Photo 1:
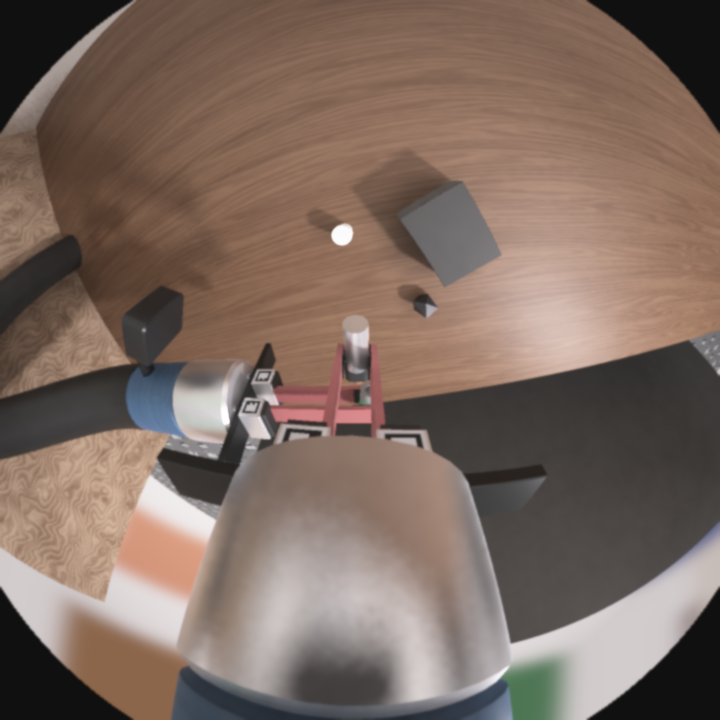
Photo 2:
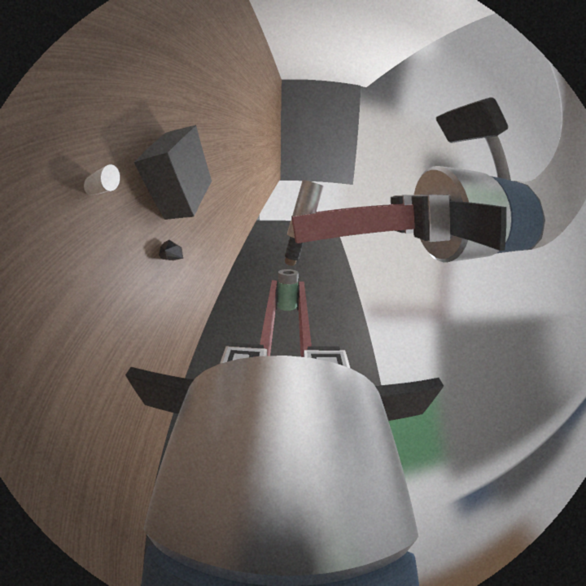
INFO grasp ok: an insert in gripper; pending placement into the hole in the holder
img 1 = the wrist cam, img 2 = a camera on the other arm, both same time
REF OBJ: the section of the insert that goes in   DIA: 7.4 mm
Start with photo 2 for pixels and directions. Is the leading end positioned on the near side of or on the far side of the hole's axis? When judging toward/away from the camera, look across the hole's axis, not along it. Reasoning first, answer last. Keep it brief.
Photo 2: leading end at (289, 263), hole at (288, 272)
Photo 1: leading end at (357, 380), hole at (370, 389)
Let g be the gap along the axis, d the offset away from photo 2's camera, and s the offset to the right in photo 2
s ≈ 0.6 mm
In photo 2 it looks 5.5 mm out along the axis: 0.95 g + 0.3 d = 5.5
In photo 1 it looks -9.3 mm across the axis (right is positive): 1.0 d + 0.08 s = -9.3
Solving: g = 8.7 mm, d = -9.3 mm
So: Near side

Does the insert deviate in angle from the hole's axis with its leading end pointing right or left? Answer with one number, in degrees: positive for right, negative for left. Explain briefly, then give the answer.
Leading end at (289, 263)
50 mm back along its center line: (311, 189)
If it were straight, that would be at (293, 186)
The difference has a component of 18.2 px right
At about 1.65 px/mm, that's 18.2 / 1.65 = 11.0 mm
Its tail end leans asin(11.0 / 50) = 13° that way, so its leading end points left
So: -13

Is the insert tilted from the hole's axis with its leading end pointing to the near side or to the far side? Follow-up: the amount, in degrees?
Far side, 3 deg
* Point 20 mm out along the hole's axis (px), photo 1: (372, 368)
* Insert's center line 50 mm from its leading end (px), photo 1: (355, 329)
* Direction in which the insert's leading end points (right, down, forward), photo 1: [0.02, 0.60, 0.80]
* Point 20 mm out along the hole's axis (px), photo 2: (289, 244)
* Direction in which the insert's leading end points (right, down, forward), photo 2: [-0.27, 0.87, 0.42]
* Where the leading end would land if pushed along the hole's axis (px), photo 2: (289, 276)
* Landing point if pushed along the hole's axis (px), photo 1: (357, 389)

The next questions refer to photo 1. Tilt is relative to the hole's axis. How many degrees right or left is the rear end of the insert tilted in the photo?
3° left.
